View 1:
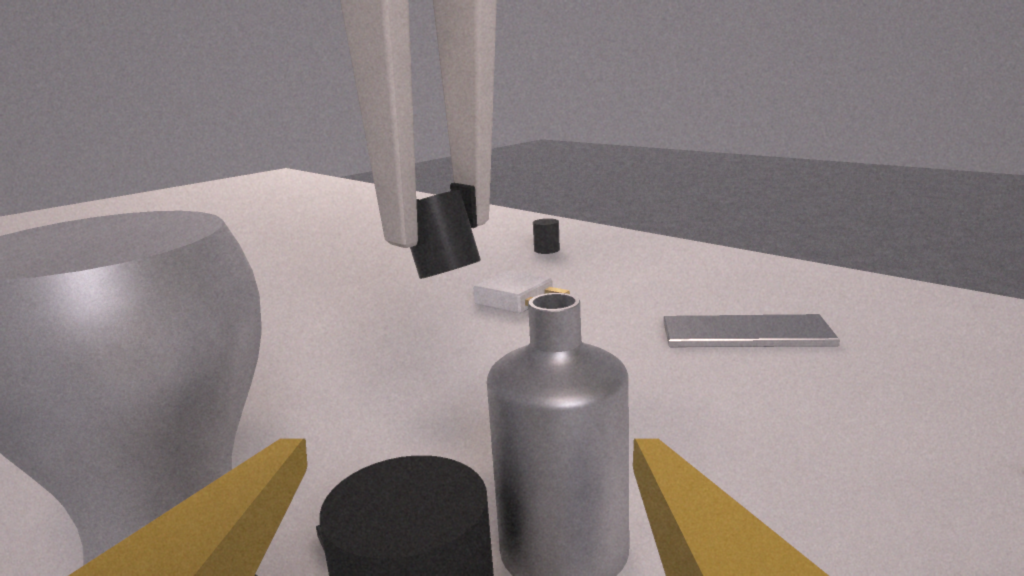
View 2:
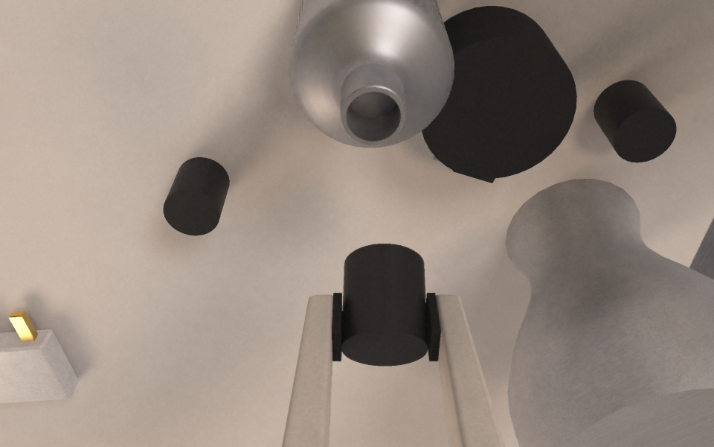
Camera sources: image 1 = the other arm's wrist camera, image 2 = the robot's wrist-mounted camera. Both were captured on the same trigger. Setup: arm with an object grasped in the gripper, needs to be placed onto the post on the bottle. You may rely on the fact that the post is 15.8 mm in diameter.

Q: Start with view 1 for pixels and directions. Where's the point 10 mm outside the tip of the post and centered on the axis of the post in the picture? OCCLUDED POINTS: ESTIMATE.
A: [552, 269]

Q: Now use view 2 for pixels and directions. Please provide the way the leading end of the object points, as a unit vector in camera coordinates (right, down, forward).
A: [0.02, -0.82, 0.57]

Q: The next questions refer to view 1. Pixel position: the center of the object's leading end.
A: [450, 269]

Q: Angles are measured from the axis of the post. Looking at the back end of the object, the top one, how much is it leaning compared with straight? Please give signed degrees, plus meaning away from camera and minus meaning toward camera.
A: +15°

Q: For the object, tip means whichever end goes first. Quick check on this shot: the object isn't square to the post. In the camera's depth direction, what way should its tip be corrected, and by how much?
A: Away from the camera, 15°

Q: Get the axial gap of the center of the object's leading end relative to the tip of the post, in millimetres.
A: 3.6 mm

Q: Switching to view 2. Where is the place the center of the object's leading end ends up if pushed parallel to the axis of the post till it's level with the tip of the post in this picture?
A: [383, 255]

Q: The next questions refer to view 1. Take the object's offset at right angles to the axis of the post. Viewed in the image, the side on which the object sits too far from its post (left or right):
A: Left

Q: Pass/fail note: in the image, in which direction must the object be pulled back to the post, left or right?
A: Right

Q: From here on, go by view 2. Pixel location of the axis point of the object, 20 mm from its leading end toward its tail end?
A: [384, 332]

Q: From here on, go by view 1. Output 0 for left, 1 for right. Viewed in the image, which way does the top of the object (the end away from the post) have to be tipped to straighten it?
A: 1

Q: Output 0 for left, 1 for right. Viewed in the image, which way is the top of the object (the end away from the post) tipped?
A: 0

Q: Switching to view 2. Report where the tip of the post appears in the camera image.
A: [373, 117]

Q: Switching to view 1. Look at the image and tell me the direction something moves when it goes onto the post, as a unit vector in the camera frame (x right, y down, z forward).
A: [0.06, 0.94, 0.33]

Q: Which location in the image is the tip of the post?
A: [553, 301]

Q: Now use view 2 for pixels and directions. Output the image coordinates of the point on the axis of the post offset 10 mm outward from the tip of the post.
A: [374, 137]

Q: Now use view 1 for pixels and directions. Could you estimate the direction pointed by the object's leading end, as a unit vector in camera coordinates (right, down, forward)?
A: [0.29, 0.96, 0.08]

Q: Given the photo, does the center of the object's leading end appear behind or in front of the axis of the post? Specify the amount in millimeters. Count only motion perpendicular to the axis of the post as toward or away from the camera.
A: Behind, 27.2 mm

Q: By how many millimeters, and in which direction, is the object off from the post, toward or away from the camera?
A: 27.2 mm away from the camera

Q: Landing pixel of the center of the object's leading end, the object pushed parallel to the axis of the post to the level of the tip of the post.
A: [451, 280]

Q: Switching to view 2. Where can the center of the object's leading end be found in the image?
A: [384, 264]

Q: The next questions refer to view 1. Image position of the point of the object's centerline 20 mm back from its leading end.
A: [432, 212]

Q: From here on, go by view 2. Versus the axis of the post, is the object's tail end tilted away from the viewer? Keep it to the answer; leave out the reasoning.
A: Yes
